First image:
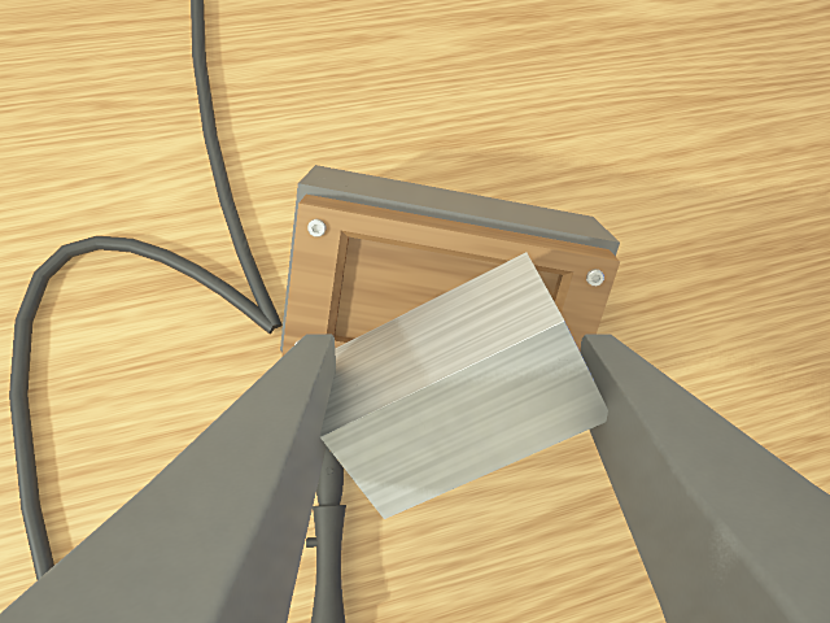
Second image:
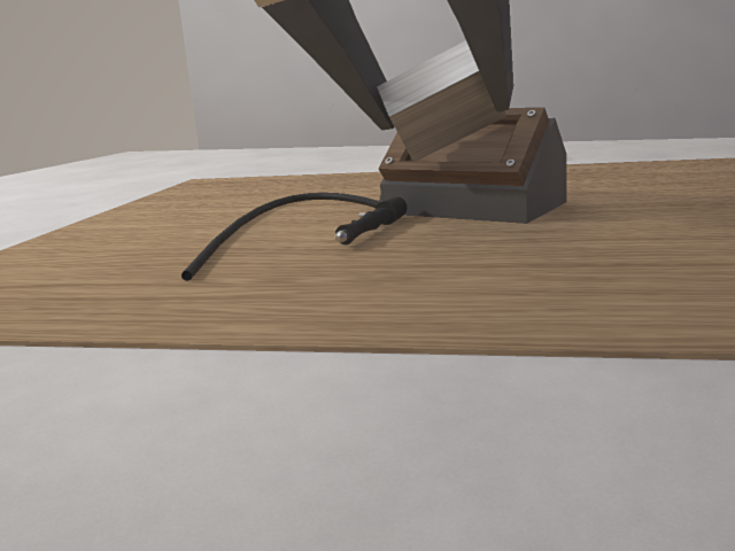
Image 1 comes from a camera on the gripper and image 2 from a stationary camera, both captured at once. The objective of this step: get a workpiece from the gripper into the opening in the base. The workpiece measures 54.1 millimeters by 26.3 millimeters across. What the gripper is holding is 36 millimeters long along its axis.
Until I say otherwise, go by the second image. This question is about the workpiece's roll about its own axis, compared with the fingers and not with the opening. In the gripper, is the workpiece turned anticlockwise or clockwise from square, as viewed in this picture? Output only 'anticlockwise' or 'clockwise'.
anticlockwise

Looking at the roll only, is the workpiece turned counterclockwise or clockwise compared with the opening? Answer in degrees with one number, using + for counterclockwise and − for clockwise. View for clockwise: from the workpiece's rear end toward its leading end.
+39

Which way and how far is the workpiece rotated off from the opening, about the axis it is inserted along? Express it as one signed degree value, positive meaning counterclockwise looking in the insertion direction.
+39°

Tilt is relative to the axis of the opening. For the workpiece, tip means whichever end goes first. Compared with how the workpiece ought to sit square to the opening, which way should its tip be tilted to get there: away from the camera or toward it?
Toward it

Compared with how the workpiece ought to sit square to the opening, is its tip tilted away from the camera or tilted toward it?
Away from the camera

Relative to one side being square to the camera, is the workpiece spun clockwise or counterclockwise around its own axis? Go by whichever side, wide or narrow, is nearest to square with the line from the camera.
Counterclockwise

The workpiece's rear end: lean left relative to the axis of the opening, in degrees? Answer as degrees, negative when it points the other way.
-1

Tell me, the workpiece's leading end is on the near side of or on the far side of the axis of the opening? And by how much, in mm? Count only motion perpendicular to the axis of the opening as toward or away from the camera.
Near side, 3.0 mm

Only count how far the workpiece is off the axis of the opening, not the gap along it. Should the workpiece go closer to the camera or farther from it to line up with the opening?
Farther
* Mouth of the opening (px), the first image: (445, 311)
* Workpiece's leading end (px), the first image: (451, 341)
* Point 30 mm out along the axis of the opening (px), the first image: (450, 364)
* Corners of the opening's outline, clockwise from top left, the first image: (347, 238), (564, 277), (535, 377), (332, 343)
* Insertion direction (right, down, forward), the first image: [0.00, -0.38, 0.92]
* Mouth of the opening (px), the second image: (458, 138)
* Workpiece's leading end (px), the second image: (452, 124)
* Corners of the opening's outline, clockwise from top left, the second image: (423, 119), (517, 117), (498, 160), (403, 158)
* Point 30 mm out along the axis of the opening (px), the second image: (440, 98)
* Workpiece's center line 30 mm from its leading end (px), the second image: (434, 84)
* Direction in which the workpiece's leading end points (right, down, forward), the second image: [0.39, 0.53, 0.75]
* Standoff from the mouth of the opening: 12.9 mm
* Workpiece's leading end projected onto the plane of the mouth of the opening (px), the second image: (459, 141)
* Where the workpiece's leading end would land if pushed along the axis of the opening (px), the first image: (449, 320)
